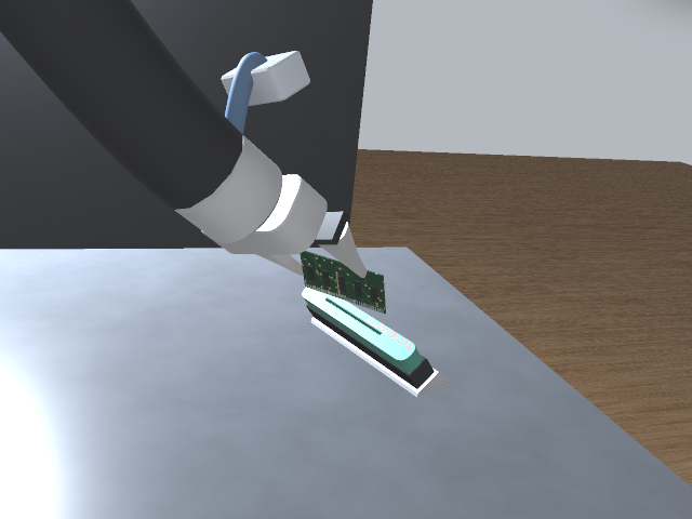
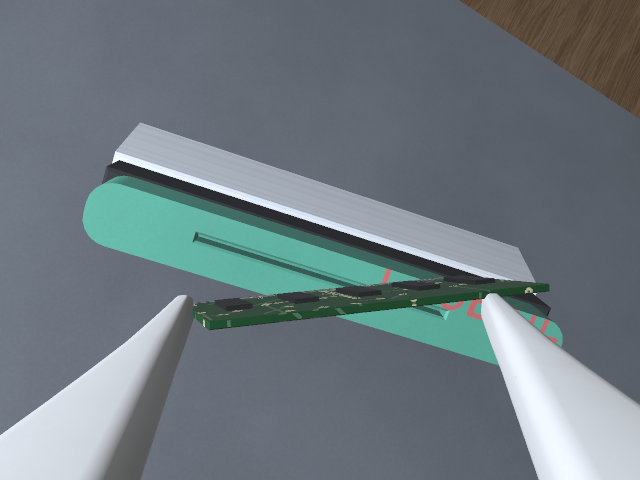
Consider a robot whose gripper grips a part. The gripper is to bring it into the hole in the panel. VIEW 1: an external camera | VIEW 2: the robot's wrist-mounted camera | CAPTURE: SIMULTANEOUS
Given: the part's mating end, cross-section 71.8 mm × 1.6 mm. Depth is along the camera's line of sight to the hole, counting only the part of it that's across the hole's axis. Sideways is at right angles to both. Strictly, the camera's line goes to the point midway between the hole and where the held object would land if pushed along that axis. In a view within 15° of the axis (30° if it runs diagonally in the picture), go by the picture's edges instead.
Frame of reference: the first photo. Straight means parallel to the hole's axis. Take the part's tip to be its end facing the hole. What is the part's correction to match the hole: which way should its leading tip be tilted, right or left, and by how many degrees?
Right, 19 degrees

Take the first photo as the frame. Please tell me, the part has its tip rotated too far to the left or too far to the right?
Too far to the left.

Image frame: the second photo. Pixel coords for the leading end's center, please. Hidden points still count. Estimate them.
(332, 291)

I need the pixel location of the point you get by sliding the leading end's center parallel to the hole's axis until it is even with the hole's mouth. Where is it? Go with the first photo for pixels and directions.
(353, 314)

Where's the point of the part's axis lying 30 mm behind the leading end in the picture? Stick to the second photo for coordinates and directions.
(381, 302)

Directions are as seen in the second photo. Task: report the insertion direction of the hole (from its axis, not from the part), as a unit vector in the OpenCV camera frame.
[-0.07, -0.23, 0.97]

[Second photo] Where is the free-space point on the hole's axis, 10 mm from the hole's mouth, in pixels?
(327, 288)

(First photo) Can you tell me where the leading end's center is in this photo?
(344, 299)

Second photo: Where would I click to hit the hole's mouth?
(324, 277)

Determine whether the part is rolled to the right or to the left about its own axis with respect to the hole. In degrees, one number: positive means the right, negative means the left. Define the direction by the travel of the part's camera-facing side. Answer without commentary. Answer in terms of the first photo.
20

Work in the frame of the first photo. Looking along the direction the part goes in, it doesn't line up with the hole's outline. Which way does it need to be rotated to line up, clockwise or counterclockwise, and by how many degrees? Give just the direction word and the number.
clockwise 20

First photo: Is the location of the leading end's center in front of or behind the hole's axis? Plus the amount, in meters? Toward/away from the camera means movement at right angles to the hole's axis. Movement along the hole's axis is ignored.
behind, 0.0004 m

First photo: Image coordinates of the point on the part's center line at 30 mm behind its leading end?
(341, 268)

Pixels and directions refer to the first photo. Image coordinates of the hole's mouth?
(352, 315)

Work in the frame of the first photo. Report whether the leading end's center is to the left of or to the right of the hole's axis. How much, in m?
right, 0.0016 m

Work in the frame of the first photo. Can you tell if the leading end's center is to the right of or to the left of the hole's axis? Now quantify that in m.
right, 0.0016 m

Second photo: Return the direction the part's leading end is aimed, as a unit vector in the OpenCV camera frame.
[-0.32, 0.01, 0.95]

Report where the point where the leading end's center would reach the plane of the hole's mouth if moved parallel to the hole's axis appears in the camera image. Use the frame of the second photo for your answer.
(326, 271)

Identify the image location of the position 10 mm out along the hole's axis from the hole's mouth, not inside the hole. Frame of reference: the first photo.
(346, 307)
